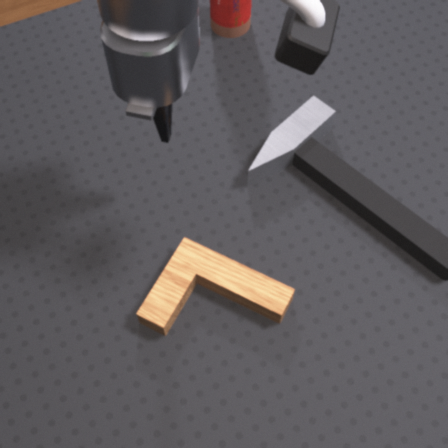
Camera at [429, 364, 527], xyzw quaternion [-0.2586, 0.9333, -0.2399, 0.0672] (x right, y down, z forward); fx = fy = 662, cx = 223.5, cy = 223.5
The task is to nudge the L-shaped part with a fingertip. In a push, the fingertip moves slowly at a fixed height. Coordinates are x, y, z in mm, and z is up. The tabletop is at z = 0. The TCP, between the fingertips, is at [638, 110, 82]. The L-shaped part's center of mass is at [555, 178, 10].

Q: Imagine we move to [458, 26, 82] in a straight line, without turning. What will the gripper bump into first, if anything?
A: Nothing
